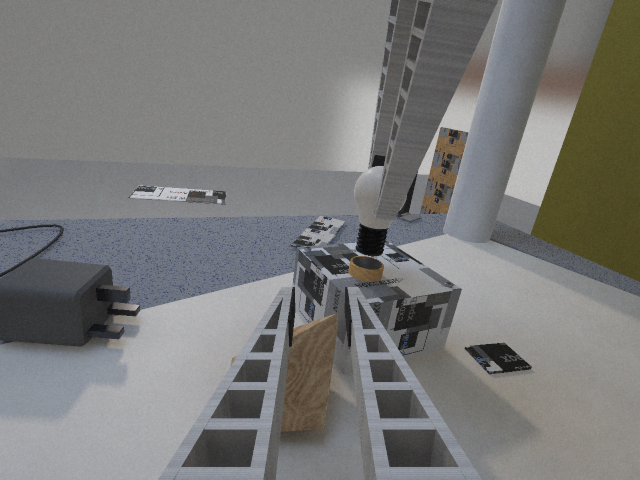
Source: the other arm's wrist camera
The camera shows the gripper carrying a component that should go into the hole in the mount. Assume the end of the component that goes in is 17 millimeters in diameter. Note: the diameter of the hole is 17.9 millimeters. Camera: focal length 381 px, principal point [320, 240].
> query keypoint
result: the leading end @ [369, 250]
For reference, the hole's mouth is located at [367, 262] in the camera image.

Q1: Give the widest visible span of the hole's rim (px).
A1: 30
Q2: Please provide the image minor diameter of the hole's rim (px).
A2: 12
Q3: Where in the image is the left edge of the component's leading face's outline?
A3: [356, 248]
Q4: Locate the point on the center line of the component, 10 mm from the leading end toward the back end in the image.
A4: [372, 235]
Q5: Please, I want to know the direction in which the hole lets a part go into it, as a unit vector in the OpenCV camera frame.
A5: [-0.13, 0.92, 0.36]
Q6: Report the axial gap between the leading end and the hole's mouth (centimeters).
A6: 0.77
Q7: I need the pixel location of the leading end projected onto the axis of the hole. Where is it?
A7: [369, 250]
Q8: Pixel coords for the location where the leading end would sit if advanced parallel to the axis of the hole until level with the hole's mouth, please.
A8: [366, 262]
